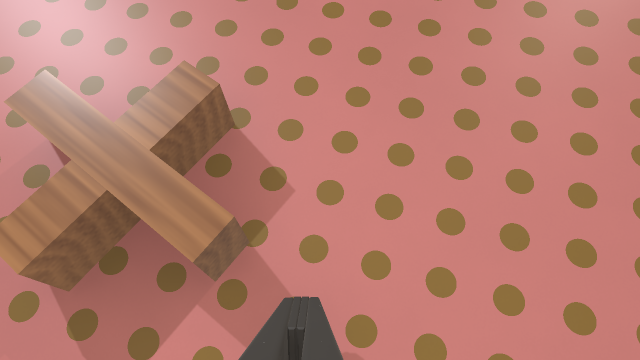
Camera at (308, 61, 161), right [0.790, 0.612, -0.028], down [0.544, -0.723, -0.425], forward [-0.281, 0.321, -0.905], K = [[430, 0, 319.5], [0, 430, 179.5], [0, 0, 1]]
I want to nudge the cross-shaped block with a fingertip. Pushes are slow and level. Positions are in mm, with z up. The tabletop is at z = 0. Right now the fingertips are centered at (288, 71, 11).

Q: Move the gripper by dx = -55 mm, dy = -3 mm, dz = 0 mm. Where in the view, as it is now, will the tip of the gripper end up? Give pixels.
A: (180, 229)

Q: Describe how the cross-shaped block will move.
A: It slides along with almost no turn.
